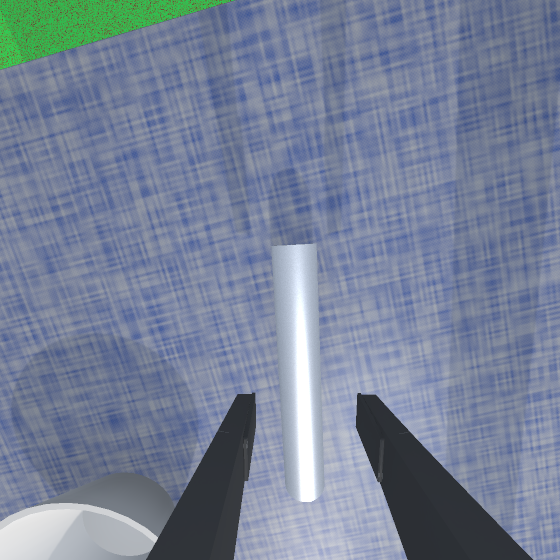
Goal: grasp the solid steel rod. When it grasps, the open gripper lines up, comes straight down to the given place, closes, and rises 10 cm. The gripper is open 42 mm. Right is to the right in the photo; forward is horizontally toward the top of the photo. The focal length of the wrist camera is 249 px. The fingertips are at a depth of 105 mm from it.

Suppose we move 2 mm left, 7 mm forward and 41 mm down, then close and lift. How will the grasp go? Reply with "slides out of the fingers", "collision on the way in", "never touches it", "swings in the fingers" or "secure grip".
secure grip
